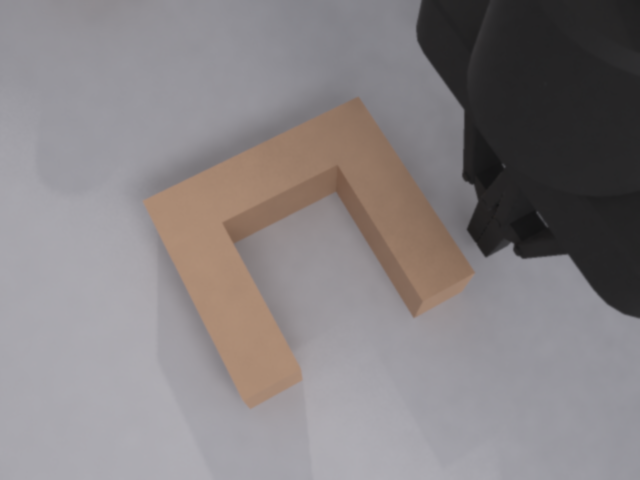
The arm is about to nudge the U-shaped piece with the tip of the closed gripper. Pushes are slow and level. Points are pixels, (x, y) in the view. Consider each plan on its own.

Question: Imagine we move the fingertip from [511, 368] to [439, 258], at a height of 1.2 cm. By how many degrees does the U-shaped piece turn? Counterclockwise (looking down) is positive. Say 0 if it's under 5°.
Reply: 11

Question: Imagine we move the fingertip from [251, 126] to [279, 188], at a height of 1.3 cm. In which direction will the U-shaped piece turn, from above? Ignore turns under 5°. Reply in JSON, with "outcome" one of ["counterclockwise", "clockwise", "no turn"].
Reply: {"outcome": "no turn"}

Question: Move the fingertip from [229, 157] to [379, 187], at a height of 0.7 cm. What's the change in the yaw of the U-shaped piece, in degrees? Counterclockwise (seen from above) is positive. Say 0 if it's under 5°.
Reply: -27

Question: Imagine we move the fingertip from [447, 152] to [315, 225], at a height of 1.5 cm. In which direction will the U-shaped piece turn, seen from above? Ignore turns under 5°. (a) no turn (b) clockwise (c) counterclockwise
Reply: a

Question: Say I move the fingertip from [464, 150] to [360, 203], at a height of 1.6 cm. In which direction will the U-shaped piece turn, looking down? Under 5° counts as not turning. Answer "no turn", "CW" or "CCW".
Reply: no turn

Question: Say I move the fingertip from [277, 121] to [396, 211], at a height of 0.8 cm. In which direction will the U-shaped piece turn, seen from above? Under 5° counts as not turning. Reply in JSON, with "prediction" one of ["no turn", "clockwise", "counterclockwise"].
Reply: {"prediction": "clockwise"}

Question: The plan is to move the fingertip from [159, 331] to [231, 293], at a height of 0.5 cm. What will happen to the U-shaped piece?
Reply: It slides along with almost no turn.

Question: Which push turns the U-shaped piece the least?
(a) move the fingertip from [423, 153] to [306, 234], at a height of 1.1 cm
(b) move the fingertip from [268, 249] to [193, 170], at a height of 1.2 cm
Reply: (a)

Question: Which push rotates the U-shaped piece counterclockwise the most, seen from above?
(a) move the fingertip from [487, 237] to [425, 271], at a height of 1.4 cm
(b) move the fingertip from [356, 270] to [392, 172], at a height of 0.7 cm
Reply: (b)

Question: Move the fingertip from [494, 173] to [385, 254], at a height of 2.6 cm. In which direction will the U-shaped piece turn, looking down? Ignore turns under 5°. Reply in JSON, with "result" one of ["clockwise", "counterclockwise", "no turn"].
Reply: {"result": "clockwise"}
